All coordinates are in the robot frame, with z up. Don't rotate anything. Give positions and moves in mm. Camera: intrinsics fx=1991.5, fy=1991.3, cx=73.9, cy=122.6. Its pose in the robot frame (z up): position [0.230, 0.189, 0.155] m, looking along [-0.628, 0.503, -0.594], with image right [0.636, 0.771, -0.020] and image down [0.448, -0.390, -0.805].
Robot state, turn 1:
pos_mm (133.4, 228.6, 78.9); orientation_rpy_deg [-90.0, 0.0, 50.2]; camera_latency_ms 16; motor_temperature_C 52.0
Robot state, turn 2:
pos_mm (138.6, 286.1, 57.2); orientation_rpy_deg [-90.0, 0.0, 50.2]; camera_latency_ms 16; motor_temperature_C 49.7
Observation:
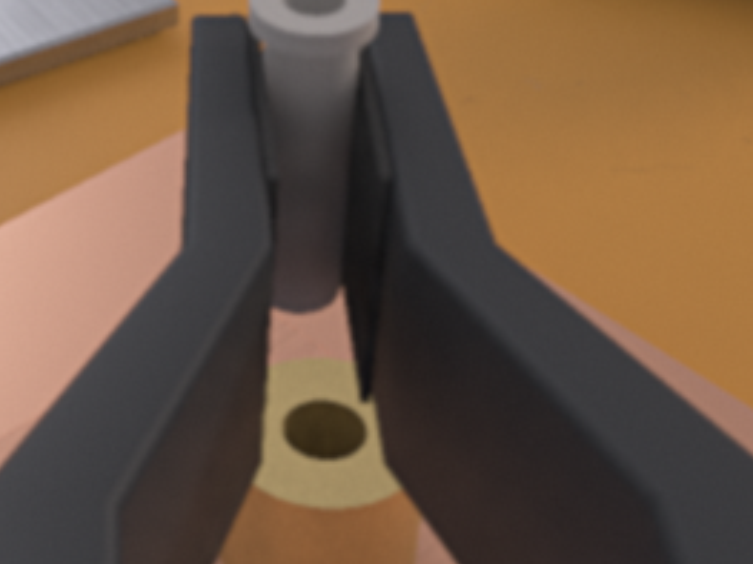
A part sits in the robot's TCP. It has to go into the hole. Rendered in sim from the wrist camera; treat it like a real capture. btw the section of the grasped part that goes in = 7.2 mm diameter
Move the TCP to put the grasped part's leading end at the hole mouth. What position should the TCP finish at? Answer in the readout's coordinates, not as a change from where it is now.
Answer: (138.3, 291.2, 36.7)

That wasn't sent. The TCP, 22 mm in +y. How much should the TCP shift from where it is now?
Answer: (0.0, 22.0, 0.0)
